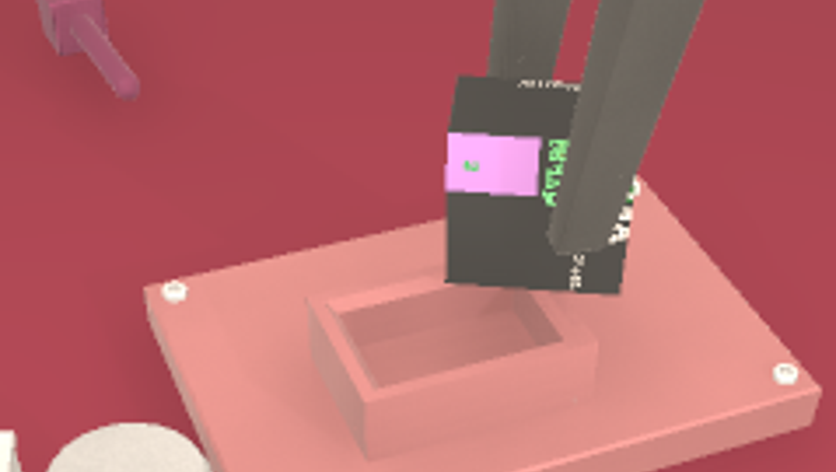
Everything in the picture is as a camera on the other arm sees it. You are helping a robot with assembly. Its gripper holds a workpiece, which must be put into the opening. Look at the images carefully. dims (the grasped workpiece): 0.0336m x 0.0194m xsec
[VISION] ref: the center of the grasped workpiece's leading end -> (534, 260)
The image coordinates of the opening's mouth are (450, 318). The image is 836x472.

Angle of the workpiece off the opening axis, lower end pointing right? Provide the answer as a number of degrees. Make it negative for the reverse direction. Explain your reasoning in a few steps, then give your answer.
Lower end at (534, 260)
30 mm back along its center line: (546, 116)
If it were straight, that would be at (547, 118)
The difference has a component of 1.1 px left
At about 5.61 px/mm, that's 1.1 / 5.61 = 0.2 mm
Its rear end leans asin(0.2 / 30) = 0° that way
Final answer: 0
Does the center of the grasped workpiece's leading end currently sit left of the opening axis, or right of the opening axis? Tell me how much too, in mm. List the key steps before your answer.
Lower end at (534, 260), opening at (450, 318)
Gap along the axis ≈ 0.4 mm
Pushed straight in, it lands at (534, 262)
Its miss has a component of 80.5 px right
Scale that way ≈ 5.2 px/mm
Offset = 80.5 / 5.2 = 15.5 mm
Final answer: Right, 15.5 mm
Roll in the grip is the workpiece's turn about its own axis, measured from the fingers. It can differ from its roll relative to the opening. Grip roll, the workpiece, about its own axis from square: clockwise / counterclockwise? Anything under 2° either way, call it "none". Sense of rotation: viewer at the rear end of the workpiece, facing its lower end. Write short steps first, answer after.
Across its lower end, its midline runs from (449, 254) to (620, 266)
Square in the fingers, that would run from (455, 278) to (611, 243)
So it's rolled about 27° clockwise
Final answer: Clockwise
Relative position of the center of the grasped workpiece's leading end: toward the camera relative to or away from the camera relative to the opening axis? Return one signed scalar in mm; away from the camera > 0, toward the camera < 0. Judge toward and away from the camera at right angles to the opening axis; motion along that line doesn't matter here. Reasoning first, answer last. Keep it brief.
Lower end at (534, 260), opening at (450, 318)
Gap along the axis ≈ 0.4 mm
Pushed straight in, it lands at (534, 262)
Its miss has a component of 61.1 px away from the camera
Scale that way ≈ 3.25 px/mm
Offset = 61.1 / 3.25 = 18.8 mm
Final answer: 18.8
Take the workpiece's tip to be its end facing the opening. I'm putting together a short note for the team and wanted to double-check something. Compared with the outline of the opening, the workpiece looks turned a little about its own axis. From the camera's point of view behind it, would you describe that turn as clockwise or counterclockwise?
Clockwise
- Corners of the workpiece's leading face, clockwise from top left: (454, 225), (621, 237), (619, 296), (445, 284)
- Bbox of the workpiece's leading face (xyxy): [445, 225, 621, 296]
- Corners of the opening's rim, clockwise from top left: (337, 305), (515, 262), (565, 332), (380, 380)
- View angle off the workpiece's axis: 55°
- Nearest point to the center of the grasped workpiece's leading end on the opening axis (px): (450, 317)
